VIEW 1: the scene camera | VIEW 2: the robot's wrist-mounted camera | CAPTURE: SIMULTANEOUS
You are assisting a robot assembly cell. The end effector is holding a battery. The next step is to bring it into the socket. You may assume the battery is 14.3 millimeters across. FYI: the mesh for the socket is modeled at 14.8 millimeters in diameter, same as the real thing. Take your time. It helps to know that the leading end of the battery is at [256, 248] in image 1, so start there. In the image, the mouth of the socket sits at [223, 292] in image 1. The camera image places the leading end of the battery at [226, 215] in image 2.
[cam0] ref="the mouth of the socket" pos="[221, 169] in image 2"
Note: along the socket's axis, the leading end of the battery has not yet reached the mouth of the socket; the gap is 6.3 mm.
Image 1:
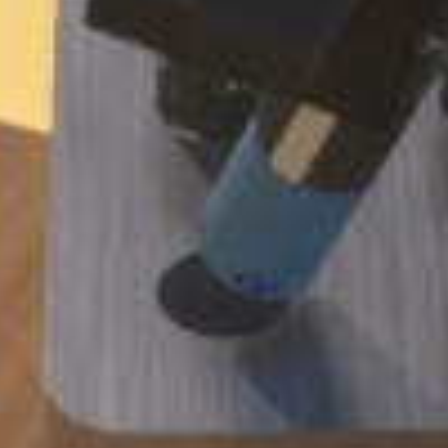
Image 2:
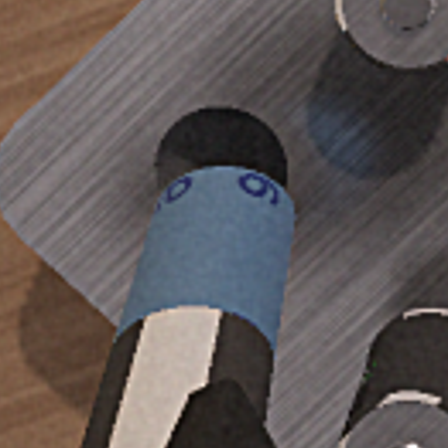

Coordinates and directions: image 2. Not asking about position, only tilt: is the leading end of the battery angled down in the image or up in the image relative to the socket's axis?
Up
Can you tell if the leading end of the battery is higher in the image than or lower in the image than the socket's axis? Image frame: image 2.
Lower
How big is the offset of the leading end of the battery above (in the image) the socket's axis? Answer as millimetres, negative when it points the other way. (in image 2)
-3
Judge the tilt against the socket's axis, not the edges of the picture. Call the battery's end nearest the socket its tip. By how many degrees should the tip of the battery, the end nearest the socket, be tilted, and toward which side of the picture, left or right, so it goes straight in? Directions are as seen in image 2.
8° to the right
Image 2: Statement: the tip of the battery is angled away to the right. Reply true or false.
false
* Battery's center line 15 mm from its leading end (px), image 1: [306, 162]
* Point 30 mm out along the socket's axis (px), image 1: [222, 76]
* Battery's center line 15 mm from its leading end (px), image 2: [199, 331]
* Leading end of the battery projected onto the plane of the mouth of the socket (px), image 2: [244, 191]
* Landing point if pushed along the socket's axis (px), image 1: [255, 291]
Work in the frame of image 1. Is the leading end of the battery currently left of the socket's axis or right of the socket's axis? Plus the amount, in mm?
4 mm right
